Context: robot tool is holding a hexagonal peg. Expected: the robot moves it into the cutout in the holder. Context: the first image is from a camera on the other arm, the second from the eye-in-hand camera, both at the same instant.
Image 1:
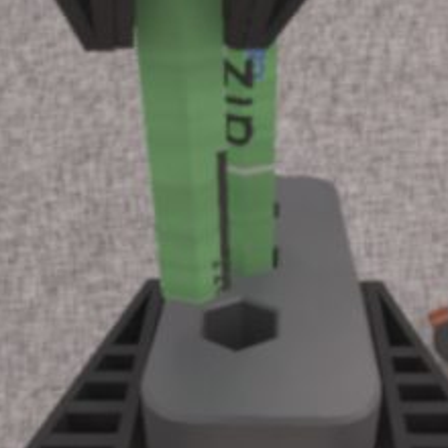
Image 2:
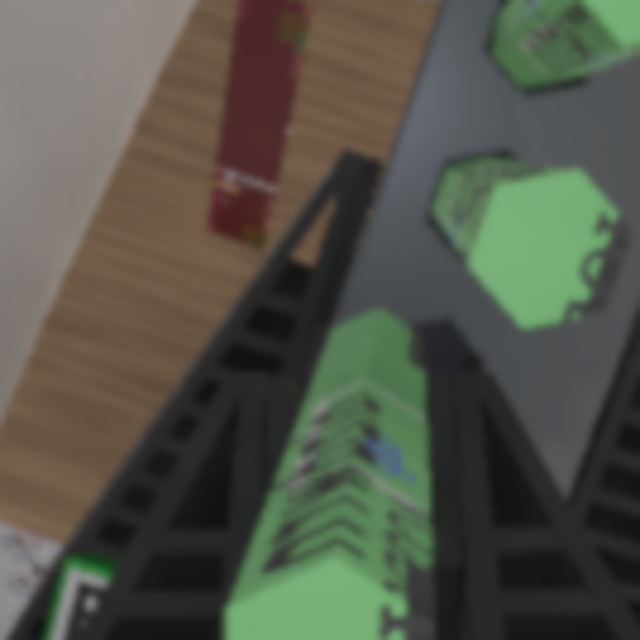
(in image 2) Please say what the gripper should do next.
Turn the hexagonal peg 15 degrees clockwise, as seen from its tail end. Move the hexagonal peg 7 mm to the right and 3 mm toward the bottom of the picture. Then guide it straight in.
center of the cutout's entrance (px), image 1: (239, 321)
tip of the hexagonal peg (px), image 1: (194, 281)
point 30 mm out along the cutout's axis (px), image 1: (237, 154)
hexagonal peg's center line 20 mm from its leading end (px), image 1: (187, 169)
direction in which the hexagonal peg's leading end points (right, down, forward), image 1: [-0.02, 0.86, 0.51]
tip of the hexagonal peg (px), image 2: (375, 358)
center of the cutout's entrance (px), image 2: (428, 374)
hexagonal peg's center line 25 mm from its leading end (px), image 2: (369, 400)
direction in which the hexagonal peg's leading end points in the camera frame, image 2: [0.03, -0.14, 0.99]
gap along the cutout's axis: 7 mm
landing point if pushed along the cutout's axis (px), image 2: (376, 349)
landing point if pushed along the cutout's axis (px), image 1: (196, 317)
